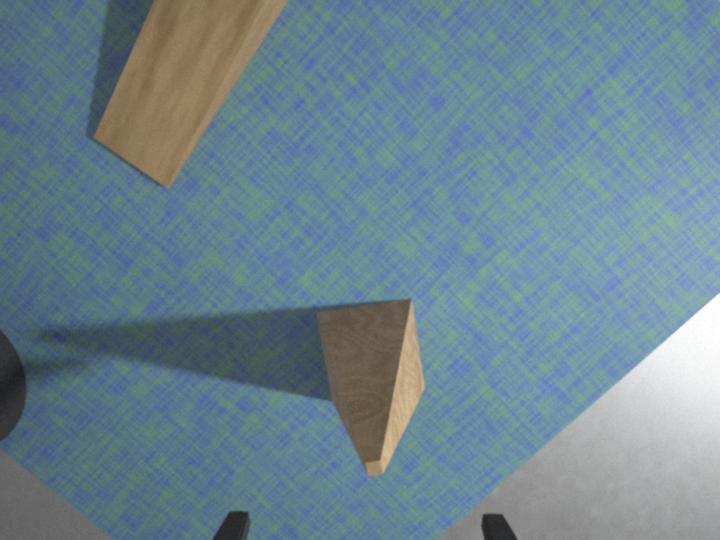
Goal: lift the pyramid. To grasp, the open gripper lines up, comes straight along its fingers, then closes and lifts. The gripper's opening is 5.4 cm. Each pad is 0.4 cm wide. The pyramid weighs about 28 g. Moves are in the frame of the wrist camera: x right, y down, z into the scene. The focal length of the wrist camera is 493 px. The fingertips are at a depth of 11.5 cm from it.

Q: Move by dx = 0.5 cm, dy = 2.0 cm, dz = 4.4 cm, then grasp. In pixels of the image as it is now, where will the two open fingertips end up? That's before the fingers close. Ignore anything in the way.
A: (297, 512) and (465, 513)

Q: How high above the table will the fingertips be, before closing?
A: 5.1 cm

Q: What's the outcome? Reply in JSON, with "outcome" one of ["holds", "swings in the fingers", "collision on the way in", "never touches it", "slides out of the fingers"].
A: {"outcome": "never touches it"}

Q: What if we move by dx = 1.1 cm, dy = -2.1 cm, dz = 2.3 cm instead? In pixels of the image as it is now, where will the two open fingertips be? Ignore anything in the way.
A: (306, 401) and (499, 402)

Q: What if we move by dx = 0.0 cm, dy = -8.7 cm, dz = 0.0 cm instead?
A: (251, 144) and (483, 144)

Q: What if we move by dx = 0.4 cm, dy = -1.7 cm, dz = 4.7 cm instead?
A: (295, 394) and (459, 395)

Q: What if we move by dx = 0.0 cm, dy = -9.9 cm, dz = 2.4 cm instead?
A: (268, 125) and (460, 125)

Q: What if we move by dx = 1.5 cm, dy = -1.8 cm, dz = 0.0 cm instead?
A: (313, 441) and (545, 442)

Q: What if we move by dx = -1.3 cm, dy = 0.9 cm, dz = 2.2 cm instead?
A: (219, 508) and (414, 510)

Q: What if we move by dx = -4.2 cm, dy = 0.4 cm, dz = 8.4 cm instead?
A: (193, 423) and (326, 424)
